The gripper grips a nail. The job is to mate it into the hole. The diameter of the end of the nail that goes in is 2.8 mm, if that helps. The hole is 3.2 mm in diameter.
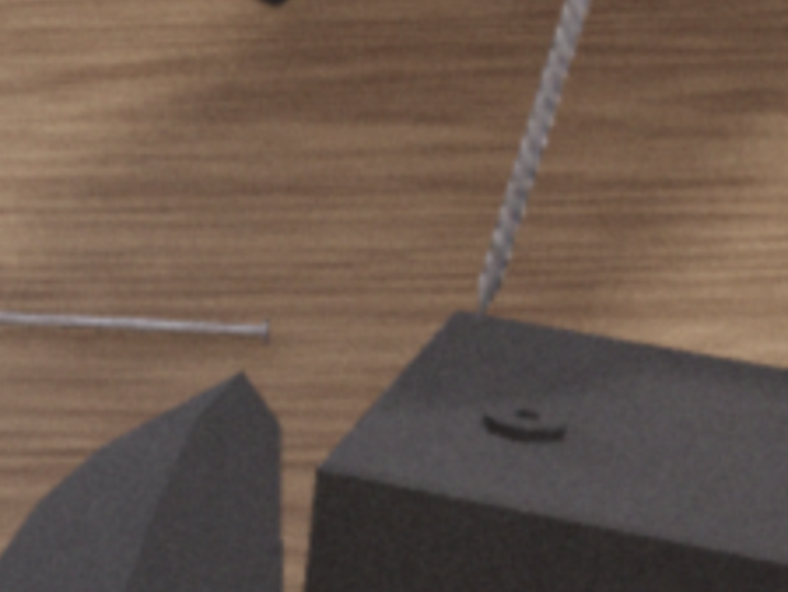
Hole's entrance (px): (526, 414)
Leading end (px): (479, 318)
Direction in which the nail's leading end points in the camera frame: [-0.29, 0.94, 0.16]
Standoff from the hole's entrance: 11 mm
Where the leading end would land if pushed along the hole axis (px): (467, 397)
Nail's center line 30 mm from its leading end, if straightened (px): (513, 73)

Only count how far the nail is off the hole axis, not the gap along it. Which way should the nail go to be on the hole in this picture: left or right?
right

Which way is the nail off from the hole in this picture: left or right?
left

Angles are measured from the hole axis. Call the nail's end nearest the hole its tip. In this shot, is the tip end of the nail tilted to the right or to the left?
It's tilted to the left.

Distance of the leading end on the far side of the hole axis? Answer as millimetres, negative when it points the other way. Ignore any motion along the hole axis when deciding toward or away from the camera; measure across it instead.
+4

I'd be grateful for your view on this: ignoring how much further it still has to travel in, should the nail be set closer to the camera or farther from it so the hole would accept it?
closer

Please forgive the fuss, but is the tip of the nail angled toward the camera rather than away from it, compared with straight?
Yes

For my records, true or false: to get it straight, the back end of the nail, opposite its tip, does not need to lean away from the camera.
True
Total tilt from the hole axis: 19 degrees
